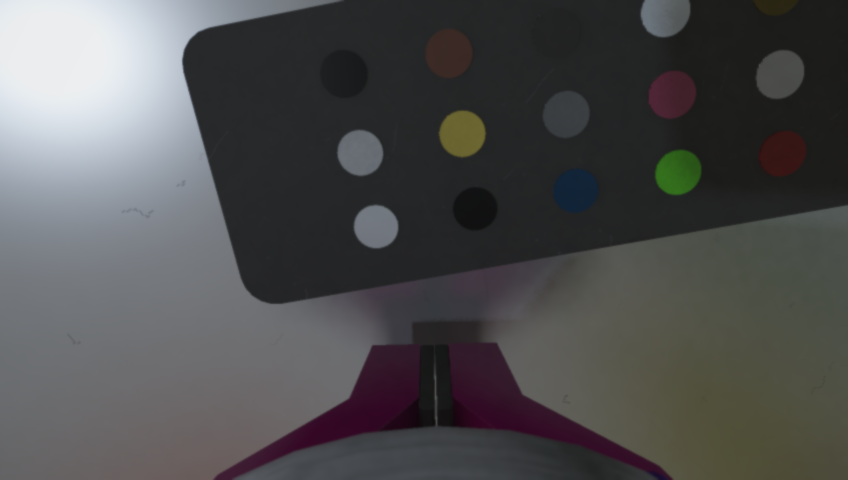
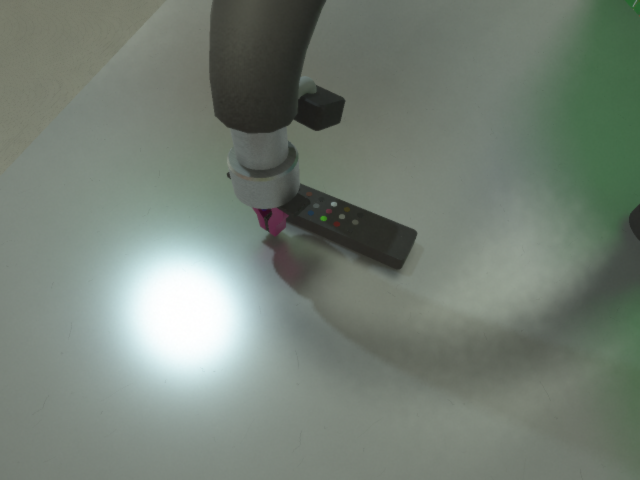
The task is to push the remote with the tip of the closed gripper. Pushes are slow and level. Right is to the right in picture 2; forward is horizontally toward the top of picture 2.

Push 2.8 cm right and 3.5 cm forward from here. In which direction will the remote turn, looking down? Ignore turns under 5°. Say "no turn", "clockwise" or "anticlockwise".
clockwise
